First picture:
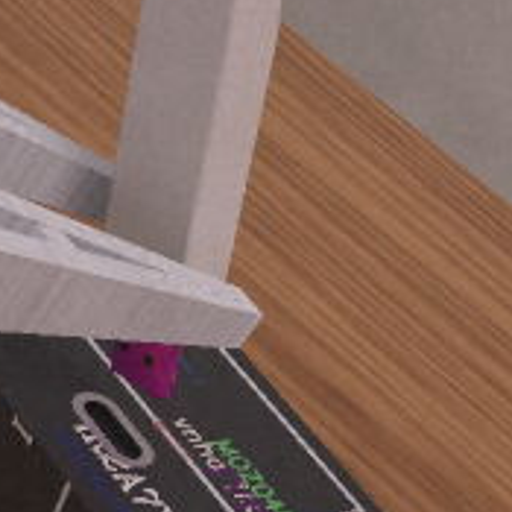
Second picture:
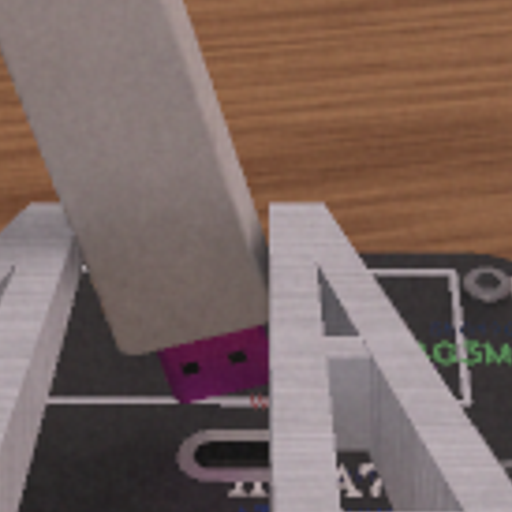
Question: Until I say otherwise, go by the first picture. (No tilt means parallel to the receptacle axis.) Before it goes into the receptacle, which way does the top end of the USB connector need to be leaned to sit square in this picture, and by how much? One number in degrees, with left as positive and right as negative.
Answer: -12°
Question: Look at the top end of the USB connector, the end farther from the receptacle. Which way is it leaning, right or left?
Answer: Left
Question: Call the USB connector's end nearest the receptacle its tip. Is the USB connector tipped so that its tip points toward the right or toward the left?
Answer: Its tip points toward the right.
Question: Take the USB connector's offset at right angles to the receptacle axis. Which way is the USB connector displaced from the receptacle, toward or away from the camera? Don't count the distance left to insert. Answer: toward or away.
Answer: away
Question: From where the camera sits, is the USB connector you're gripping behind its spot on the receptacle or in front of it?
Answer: Behind
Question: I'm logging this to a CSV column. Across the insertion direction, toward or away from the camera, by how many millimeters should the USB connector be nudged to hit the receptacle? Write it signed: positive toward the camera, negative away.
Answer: 3.6
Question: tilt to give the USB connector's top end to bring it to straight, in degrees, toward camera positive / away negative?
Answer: +12°
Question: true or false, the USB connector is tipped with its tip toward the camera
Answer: true
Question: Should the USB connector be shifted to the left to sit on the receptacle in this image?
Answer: Yes
